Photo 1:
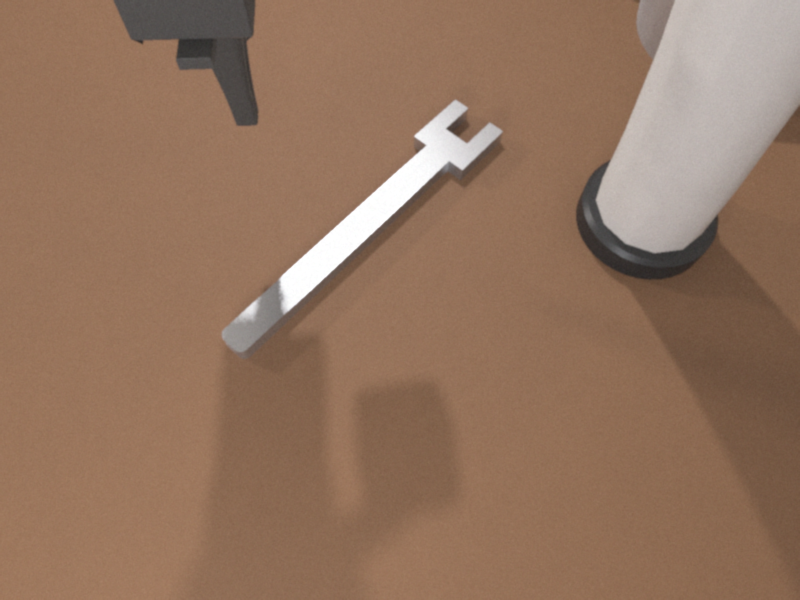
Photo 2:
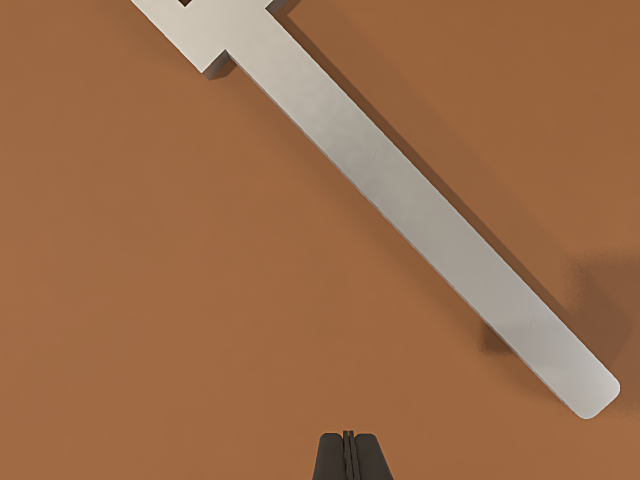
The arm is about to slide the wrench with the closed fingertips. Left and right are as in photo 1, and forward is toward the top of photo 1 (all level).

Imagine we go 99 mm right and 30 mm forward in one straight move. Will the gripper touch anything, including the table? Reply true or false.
false
